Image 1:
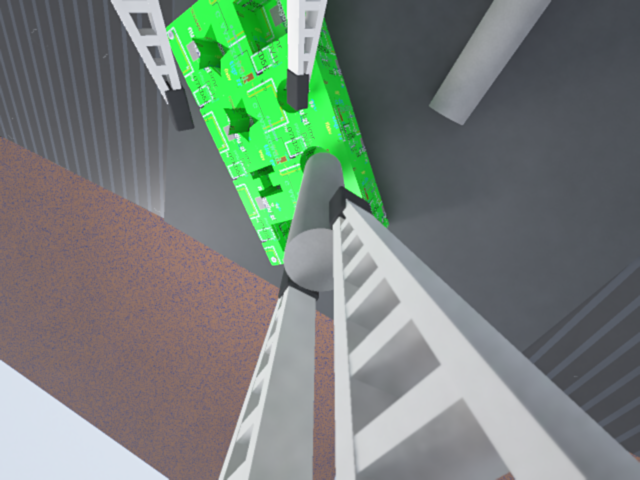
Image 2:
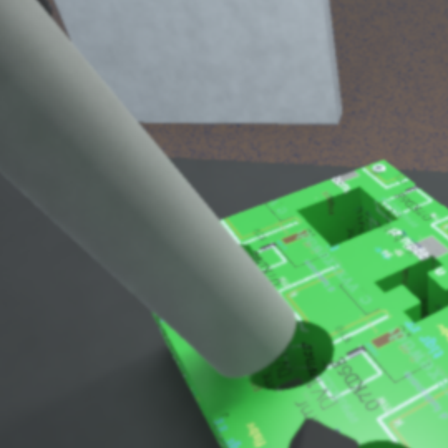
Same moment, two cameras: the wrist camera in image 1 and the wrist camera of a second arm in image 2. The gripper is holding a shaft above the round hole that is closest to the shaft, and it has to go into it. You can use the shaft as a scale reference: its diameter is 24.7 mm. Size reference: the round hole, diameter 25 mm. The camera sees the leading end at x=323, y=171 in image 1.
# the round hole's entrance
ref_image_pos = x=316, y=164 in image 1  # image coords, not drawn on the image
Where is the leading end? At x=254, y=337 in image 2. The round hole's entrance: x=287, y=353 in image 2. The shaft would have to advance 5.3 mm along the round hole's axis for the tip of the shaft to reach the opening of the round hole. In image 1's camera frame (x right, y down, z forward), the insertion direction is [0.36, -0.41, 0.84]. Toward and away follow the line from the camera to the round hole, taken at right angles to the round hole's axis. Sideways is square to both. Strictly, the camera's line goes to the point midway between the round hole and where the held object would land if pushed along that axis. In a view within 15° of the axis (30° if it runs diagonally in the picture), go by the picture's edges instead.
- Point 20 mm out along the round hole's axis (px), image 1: x=303, y=171
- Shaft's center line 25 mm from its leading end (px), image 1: x=323, y=182
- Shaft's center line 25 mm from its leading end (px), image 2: x=192, y=273
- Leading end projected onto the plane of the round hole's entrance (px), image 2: x=258, y=351
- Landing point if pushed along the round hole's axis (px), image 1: x=326, y=169

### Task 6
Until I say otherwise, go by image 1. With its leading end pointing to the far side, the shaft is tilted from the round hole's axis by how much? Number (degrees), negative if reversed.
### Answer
+17

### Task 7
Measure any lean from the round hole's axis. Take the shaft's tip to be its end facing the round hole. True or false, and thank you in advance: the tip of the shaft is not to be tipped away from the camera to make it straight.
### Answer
True

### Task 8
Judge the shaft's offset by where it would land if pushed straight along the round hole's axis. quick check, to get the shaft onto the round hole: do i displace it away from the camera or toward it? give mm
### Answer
away from the camera, 5 mm

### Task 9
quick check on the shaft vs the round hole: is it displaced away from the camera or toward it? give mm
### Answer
toward the camera, 5 mm

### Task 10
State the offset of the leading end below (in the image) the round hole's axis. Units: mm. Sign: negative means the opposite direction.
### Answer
+6

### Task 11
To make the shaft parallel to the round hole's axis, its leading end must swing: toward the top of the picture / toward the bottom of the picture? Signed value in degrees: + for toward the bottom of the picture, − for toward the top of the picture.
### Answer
+12

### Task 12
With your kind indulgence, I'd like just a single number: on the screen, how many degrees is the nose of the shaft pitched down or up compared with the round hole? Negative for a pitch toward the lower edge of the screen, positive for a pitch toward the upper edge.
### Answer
+12°

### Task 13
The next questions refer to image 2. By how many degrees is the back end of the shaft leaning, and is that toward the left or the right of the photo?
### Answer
21°, toward the left.

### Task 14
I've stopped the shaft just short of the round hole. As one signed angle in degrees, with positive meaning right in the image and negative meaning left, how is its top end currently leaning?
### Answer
-21°
